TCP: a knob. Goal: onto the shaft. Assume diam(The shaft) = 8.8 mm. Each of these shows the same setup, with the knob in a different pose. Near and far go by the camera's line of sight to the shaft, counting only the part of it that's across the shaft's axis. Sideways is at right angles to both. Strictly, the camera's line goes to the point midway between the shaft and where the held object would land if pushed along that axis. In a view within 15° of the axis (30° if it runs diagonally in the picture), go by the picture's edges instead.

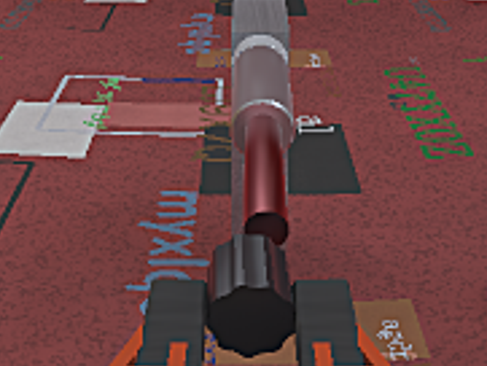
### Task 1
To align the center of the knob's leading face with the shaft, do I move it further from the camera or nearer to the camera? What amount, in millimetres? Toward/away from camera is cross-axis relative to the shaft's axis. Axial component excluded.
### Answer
nearer, 1.8 mm

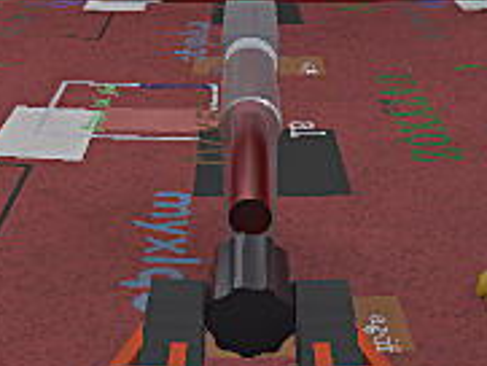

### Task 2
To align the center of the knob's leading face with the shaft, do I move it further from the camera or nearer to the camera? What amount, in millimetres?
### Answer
0.0 mm

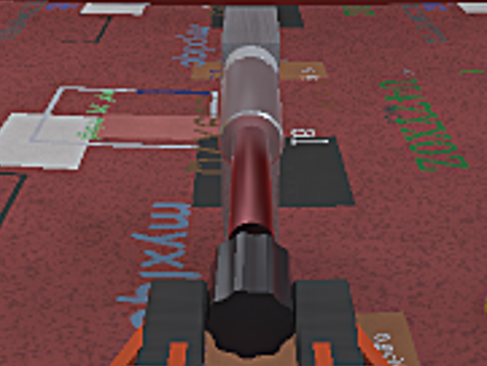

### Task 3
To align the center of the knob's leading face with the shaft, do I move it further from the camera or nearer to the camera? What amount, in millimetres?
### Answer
nearer, 0.1 mm

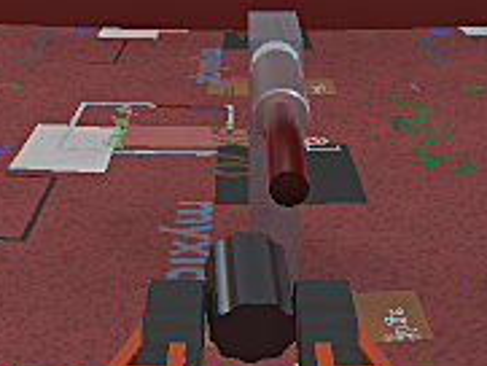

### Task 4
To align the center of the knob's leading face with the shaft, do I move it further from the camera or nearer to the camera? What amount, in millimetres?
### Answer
further, 1.3 mm

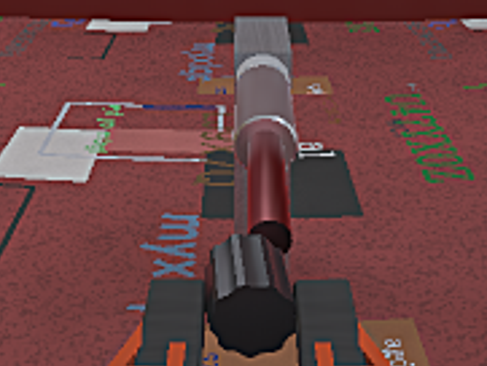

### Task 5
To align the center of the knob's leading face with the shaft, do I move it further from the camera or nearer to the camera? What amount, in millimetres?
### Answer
further, 0.3 mm

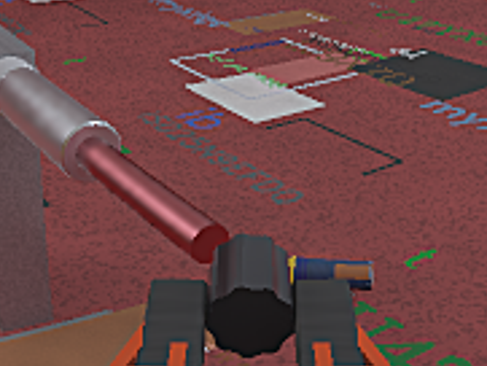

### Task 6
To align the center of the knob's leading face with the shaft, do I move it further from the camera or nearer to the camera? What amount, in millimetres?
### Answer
further, 1.1 mm

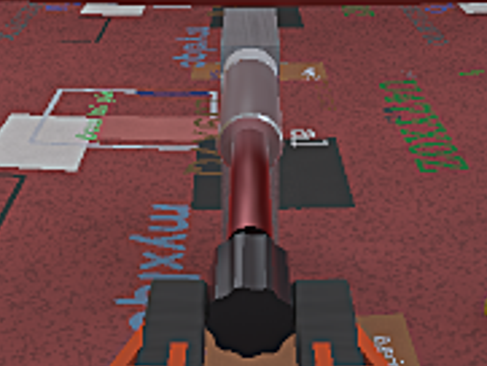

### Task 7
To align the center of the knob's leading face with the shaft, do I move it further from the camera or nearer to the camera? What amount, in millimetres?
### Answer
0.0 mm

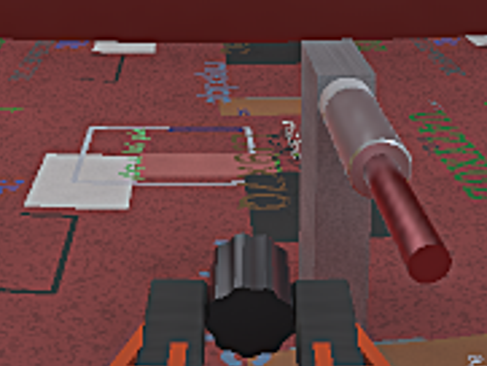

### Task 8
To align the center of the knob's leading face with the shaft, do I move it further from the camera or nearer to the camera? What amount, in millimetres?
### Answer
further, 13.9 mm
